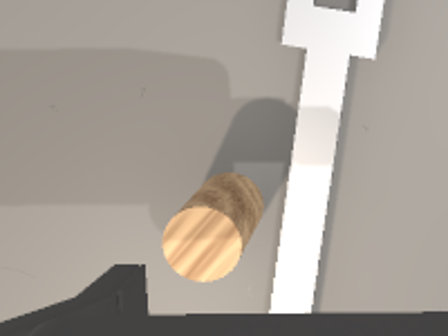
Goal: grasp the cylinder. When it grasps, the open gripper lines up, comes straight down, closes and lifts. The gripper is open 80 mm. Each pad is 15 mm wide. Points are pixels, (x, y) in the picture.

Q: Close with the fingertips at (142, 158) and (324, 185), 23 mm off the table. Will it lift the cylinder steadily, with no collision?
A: No
